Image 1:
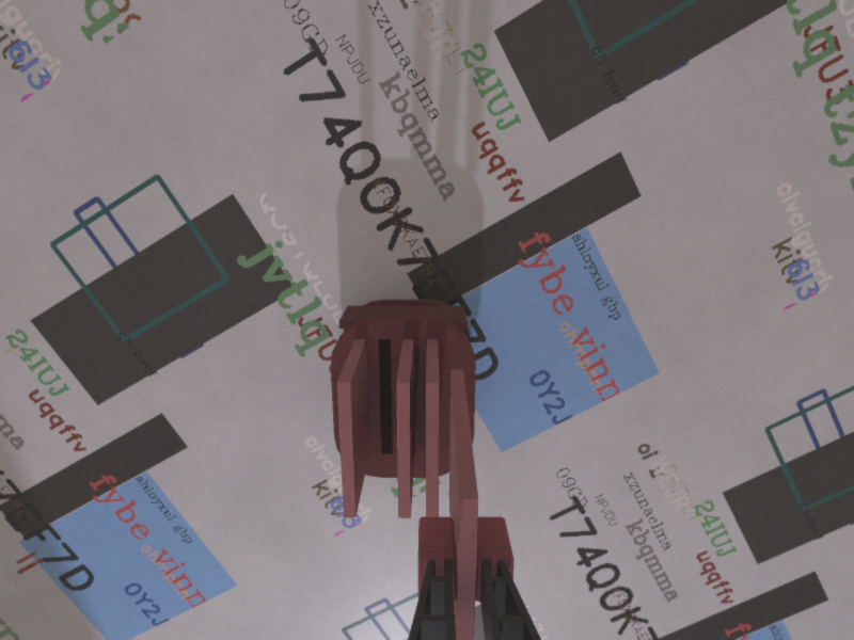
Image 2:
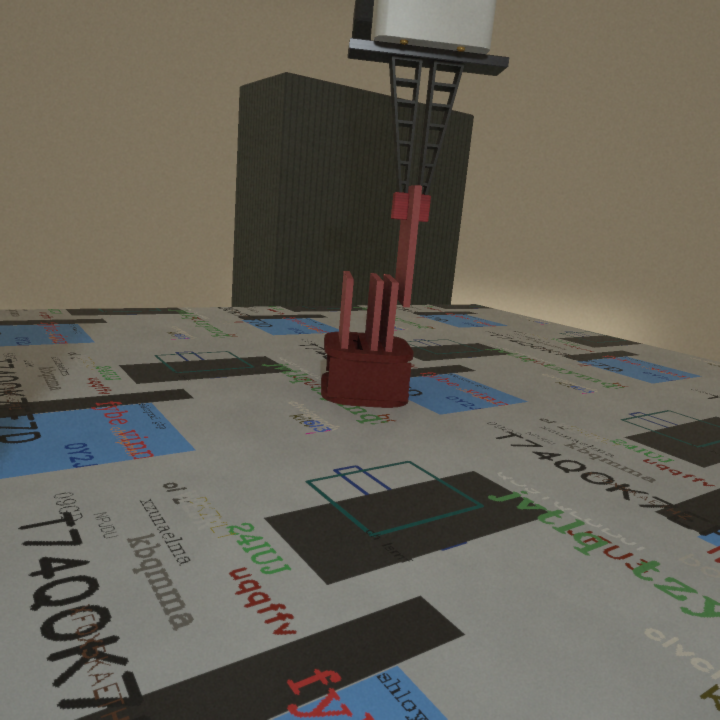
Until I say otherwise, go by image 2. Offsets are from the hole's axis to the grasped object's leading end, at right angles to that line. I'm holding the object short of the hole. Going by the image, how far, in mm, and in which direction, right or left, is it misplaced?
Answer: 27.5 mm, right
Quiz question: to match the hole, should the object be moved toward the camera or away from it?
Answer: Toward it
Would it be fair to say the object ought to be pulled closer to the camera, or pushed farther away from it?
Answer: pulled
